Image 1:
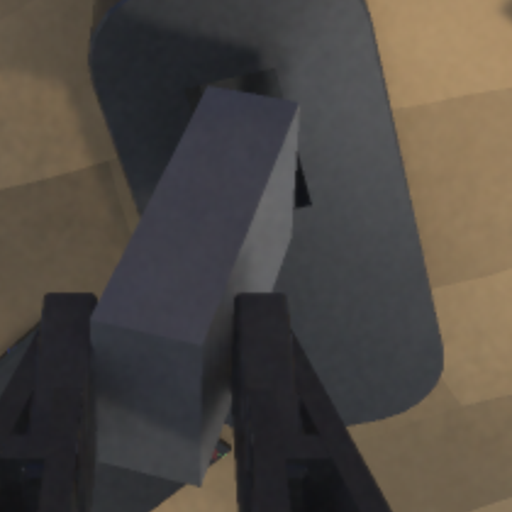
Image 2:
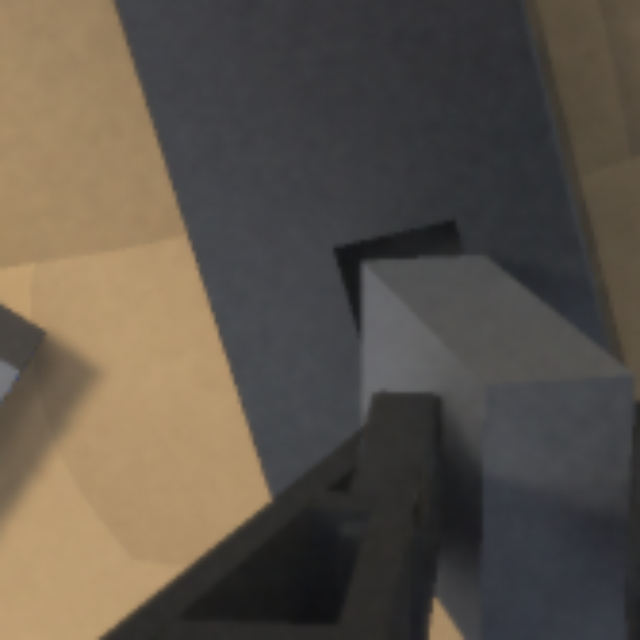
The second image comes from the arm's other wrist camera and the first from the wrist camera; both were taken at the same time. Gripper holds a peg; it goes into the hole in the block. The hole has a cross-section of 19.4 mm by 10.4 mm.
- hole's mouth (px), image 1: (249, 148)
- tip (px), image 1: (250, 163)
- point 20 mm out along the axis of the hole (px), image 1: (260, 258)
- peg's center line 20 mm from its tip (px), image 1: (198, 286)
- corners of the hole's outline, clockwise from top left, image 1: (184, 89), (275, 67), (312, 205), (226, 224)
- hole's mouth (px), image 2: (424, 341)
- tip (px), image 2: (422, 372)
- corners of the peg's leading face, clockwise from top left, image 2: (361, 260), (484, 255), (480, 478), (361, 487)
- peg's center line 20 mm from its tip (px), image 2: (489, 446)
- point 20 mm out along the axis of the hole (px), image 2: (406, 433)
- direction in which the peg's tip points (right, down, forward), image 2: [-0.30, -0.25, 0.92]
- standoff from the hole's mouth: 4.5 mm
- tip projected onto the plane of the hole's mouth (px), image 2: (425, 352)
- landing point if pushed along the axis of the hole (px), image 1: (248, 141)
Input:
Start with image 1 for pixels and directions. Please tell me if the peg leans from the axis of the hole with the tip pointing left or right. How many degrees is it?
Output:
18.3° right
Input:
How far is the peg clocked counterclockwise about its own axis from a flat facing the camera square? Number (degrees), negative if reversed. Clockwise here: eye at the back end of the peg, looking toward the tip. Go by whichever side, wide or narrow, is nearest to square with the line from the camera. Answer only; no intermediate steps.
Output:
16.1
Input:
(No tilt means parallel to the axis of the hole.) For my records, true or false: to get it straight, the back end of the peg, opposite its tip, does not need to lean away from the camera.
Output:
True
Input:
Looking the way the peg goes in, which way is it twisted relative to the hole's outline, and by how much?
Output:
Clockwise, 15.6°
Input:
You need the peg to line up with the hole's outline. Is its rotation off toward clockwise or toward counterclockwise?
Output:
It's off toward clockwise.
